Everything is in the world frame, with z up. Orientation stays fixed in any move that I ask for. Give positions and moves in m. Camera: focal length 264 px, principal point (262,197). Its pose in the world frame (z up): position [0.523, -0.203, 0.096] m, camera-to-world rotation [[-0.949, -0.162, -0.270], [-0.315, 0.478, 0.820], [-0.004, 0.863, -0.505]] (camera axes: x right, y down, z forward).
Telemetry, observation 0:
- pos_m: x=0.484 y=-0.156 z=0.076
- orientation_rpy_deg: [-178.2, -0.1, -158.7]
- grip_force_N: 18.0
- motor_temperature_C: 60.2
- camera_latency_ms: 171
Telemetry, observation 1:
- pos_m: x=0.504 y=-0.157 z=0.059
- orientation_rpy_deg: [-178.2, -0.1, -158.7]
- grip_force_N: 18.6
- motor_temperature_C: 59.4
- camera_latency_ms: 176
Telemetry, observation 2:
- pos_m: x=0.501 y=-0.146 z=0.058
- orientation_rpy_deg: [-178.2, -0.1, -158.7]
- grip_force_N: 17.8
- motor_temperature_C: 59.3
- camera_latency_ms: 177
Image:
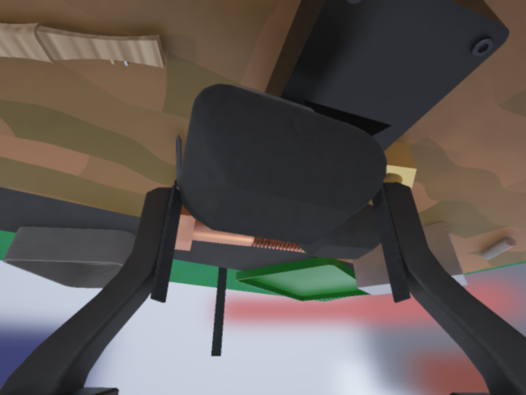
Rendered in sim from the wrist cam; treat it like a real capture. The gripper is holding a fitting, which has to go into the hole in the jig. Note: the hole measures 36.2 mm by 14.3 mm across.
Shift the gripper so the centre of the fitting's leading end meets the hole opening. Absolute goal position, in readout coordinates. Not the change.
x=0.474 y=-0.144 z=0.057

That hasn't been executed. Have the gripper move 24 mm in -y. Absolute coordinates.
x=0.501 y=-0.170 z=0.058
